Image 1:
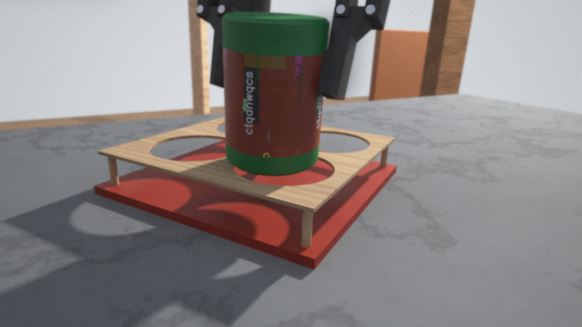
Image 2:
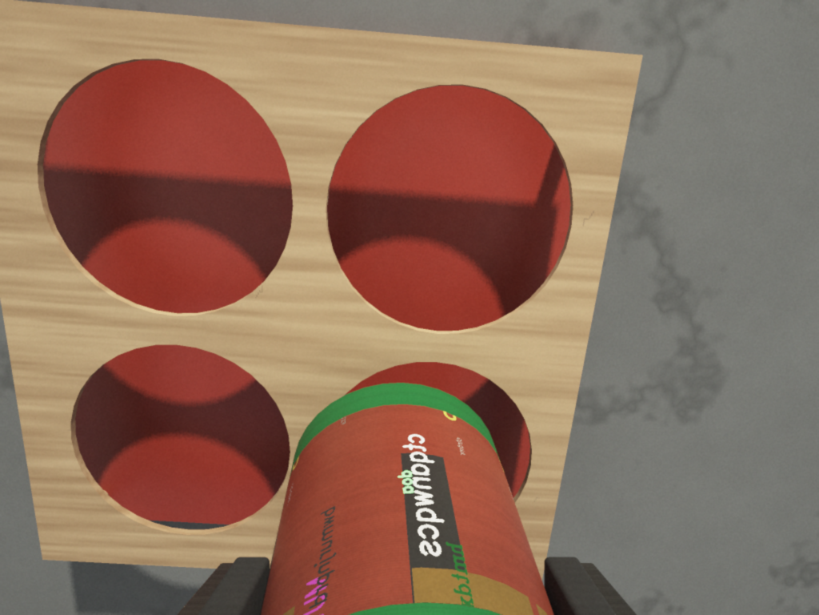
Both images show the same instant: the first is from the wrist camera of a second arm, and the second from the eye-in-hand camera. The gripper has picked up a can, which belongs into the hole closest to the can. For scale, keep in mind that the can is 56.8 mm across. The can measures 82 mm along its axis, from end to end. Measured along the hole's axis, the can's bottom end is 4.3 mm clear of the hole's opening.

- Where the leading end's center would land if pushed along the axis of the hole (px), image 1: [272, 163]
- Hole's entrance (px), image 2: [425, 460]
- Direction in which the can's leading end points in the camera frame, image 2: [-0.06, -0.38, 0.92]
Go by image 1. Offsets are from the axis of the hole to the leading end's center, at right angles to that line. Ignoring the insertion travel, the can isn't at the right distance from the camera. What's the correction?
Bring it closer to the camera.
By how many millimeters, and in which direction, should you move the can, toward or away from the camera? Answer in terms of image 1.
4.4 mm toward the camera
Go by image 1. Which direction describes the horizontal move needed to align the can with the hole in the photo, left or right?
Right
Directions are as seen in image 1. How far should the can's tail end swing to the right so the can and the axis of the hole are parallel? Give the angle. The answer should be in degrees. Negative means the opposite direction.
-1
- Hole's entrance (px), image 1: [284, 166]
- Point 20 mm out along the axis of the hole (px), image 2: [428, 505]
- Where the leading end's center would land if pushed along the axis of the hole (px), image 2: [395, 458]
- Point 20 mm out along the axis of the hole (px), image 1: [285, 134]
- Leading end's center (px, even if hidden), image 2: [395, 466]
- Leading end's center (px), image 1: [272, 157]
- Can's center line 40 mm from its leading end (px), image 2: [403, 590]
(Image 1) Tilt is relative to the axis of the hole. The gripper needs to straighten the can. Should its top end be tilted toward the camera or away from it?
away
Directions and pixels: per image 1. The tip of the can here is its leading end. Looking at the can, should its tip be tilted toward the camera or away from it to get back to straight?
toward
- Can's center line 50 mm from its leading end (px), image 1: [274, 76]
